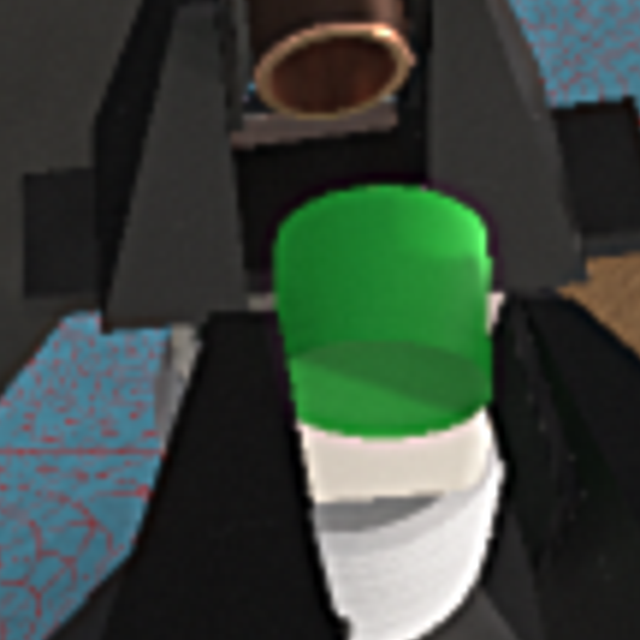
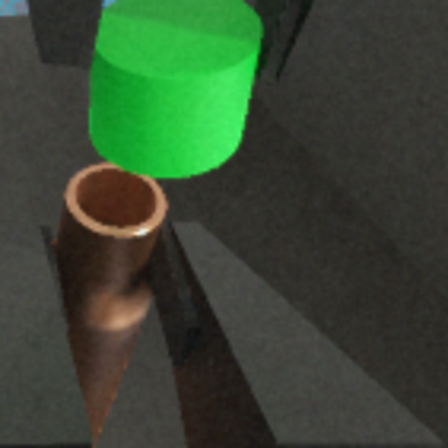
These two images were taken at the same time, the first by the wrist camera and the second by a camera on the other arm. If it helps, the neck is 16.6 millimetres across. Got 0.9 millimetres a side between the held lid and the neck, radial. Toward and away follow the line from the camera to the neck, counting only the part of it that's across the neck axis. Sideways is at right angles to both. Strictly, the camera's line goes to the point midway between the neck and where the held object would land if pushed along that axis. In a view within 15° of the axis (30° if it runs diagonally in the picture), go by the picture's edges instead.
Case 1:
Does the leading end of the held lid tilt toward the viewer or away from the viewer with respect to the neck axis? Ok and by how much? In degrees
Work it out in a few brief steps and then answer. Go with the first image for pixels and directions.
If it were straight, the held lid would be seen about 60° from end-on
It's seen about 57° from end-on
Its back end leans 60 - 57 = 3° toward the viewer, so its leading end points away from the viewer
=> 3° away
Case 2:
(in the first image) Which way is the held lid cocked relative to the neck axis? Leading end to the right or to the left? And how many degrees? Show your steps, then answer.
Leading end at (379, 243)
10 mm back along its center line: (379, 326)
If it were straight, that would be at (392, 328)
The difference has a component of 12.8 px to the left
At about 10.31 px/mm, that's 12.8 / 10.31 = 1.2 mm
Its back end leans asin(1.2 / 10) = 7° that way, so its leading end points to the right
=> 7° right
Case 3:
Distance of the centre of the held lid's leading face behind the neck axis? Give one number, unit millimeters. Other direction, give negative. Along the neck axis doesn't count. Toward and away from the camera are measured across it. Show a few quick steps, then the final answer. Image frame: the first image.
The first image: leading end at (379, 243), neck at (332, 76)
The second image: leading end at (162, 129), neck at (115, 197)
Let g be the gap along the axis, d the offset away from the first image's camera, and s the offset to the right in the first image
s ≈ 2.4 mm
In the first image it looks 17.8 mm out along the axis: 0.81 g + 0.59 d - 0.01 s = 17.8
In the second image it looks 11.3 mm out along the axis: 0.69 g - 0.65 d + 0.32 s = 11.3
Solving: g = 19.1 mm, d = 4.0 mm
=> +4.0
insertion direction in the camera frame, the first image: [0.01, -0.89, 0.46]
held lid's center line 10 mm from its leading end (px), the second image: (169, 75)
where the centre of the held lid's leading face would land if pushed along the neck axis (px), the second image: (136, 213)
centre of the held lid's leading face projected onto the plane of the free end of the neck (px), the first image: (357, 93)
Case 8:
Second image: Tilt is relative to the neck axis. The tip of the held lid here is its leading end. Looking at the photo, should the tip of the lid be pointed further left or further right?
It should be pointed further left.
